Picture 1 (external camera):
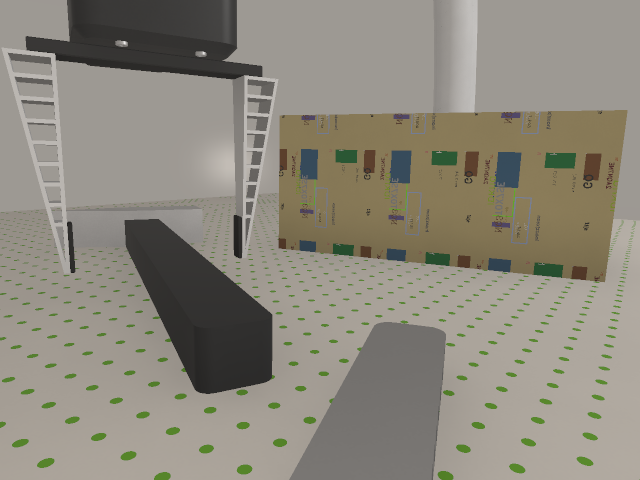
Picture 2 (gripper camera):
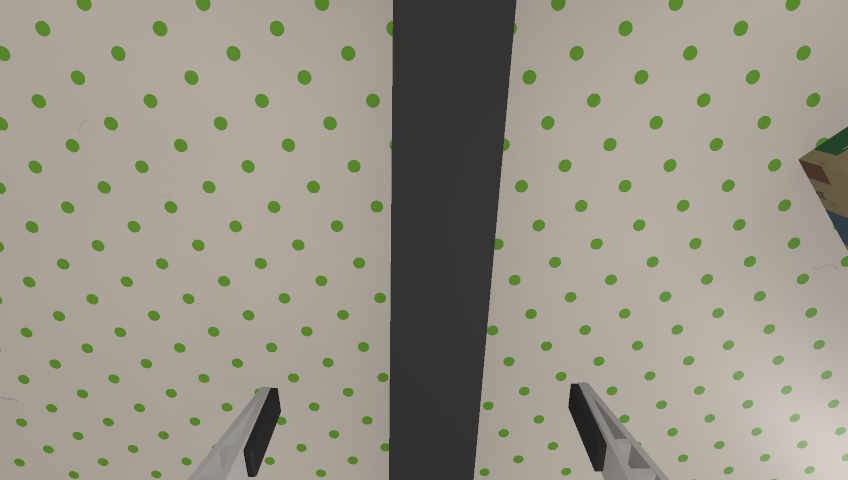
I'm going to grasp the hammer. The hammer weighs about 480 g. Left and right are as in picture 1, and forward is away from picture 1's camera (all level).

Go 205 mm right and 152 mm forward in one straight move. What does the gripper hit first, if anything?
The hammer
